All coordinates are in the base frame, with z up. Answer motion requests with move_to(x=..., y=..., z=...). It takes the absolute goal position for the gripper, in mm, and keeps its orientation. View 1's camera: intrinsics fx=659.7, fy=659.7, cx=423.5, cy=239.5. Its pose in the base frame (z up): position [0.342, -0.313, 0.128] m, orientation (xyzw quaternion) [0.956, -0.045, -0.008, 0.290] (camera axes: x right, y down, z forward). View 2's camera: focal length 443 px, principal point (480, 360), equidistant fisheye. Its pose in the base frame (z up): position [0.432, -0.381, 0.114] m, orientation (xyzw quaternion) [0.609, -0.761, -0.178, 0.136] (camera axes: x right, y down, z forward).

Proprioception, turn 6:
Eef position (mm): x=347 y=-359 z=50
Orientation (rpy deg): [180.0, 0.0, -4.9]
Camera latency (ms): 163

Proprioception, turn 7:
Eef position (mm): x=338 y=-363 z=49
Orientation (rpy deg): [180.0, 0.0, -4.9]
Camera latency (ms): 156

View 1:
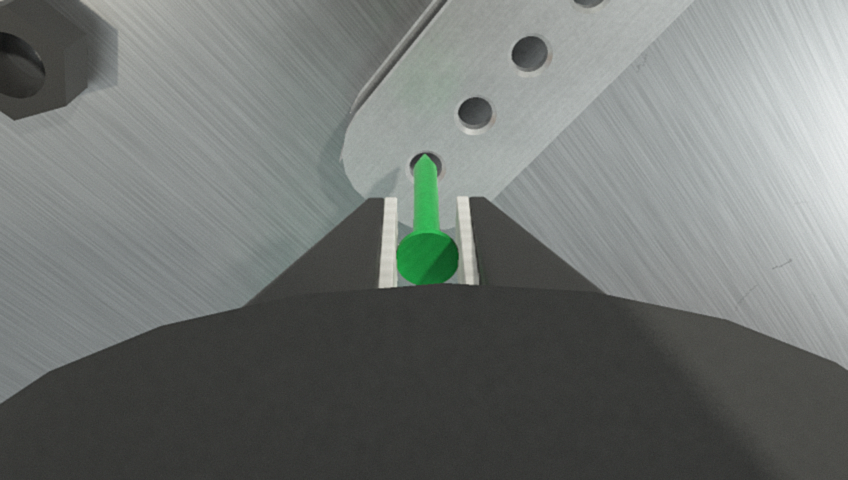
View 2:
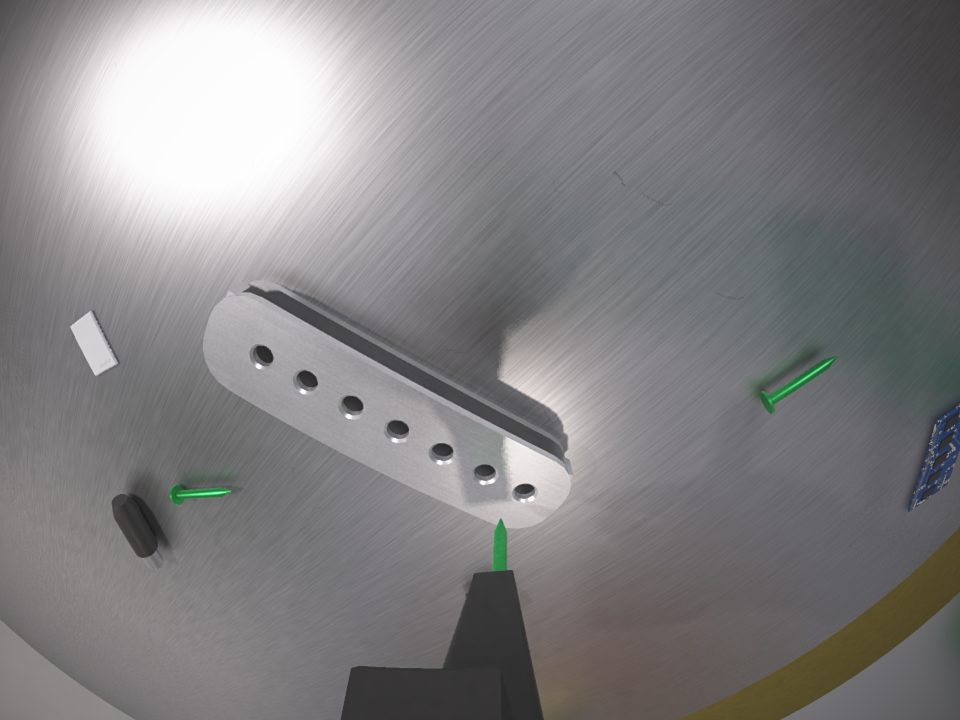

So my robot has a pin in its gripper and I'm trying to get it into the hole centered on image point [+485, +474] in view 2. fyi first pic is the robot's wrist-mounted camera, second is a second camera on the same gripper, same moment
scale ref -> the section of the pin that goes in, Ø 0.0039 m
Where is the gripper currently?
x=338 y=-363 z=49

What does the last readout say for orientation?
[180.0, 0.0, -4.9]

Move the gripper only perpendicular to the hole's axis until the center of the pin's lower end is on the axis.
move_to(x=348, y=-360, z=49)
